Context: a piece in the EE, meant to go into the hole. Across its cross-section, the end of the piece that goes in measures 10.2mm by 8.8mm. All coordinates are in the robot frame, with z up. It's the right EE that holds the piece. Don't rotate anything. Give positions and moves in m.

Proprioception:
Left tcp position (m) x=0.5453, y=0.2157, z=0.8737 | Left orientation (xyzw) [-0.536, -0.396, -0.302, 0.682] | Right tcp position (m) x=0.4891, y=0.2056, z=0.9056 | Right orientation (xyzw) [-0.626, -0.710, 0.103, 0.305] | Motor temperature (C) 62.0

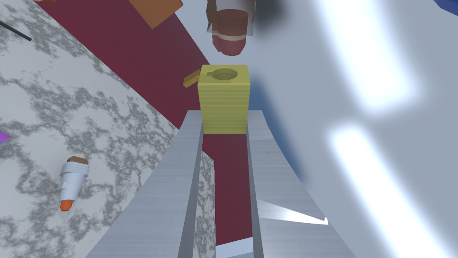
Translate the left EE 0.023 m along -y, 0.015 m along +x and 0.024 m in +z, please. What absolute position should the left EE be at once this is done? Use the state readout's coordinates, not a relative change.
x=0.5603, y=0.1927, z=0.8977
